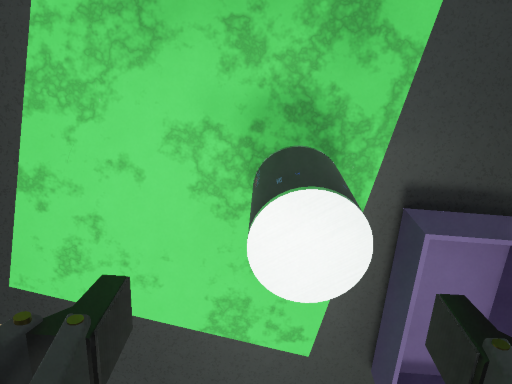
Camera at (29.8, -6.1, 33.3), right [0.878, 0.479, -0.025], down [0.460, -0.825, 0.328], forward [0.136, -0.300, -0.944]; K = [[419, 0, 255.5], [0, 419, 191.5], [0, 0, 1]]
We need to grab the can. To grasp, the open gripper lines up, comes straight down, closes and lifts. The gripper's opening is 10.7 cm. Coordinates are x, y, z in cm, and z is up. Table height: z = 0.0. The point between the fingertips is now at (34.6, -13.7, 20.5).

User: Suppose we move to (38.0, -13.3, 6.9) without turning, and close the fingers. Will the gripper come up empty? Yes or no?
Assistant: No

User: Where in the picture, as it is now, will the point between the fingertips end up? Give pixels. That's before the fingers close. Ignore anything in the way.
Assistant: (321, 207)

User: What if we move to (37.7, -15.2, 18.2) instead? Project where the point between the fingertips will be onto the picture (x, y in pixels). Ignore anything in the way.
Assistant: (324, 336)

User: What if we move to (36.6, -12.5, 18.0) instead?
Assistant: (333, 274)

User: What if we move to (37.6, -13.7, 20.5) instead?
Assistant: (350, 345)

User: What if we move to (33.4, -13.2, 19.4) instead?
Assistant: (256, 271)
